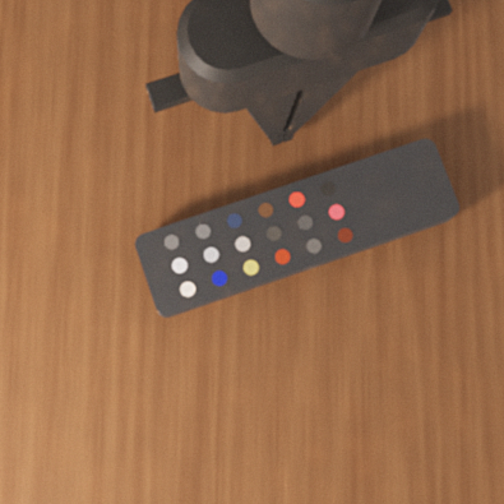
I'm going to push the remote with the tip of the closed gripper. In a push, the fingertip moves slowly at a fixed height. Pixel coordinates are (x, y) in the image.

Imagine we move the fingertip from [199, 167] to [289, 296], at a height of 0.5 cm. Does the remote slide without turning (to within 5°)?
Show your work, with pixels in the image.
In the image, it goes mostly down.
The center of mass is at [296, 228].
The push's line passes left of the center of mass.
Pushing down, left of the center of mass, turns it counterclockwise.
Answer: No
